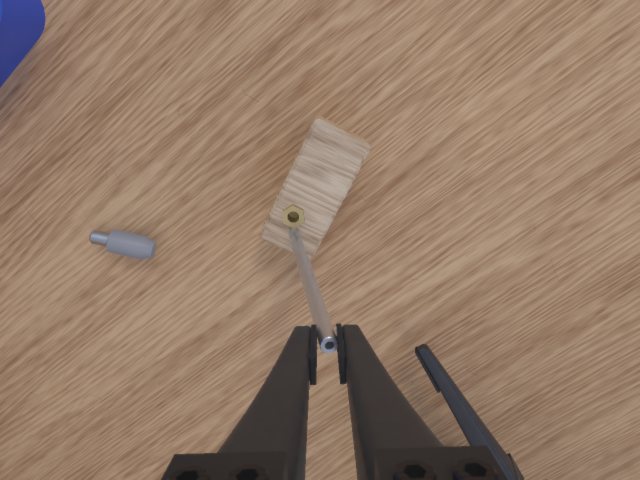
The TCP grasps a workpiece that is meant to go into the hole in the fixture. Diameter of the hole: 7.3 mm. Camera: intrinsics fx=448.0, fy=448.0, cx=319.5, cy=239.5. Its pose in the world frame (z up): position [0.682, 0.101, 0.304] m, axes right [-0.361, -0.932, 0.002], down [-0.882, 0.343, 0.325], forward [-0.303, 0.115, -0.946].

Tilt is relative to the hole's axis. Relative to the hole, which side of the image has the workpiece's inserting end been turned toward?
Left
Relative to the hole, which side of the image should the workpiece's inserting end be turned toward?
Right
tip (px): (294, 233)
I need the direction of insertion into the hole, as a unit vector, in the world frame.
[0.00, 0.00, -1.00]
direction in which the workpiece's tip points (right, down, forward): [-0.16, -0.35, 0.92]
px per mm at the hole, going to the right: 1.6
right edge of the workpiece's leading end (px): (299, 234)
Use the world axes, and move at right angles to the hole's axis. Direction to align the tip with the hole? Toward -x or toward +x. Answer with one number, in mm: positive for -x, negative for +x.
-9.8
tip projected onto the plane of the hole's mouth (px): (294, 233)
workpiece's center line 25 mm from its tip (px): (298, 248)
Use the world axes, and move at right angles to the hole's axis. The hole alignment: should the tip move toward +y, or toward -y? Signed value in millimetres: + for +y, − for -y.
-3.5
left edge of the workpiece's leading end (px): (288, 232)
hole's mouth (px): (293, 217)
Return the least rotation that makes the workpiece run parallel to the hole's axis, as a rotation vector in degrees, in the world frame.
[-8, 5, 0]
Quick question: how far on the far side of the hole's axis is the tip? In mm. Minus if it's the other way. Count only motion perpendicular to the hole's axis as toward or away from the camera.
10.1
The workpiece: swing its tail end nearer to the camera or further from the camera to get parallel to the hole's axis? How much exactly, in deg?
0°
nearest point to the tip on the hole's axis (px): (293, 217)
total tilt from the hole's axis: 9°
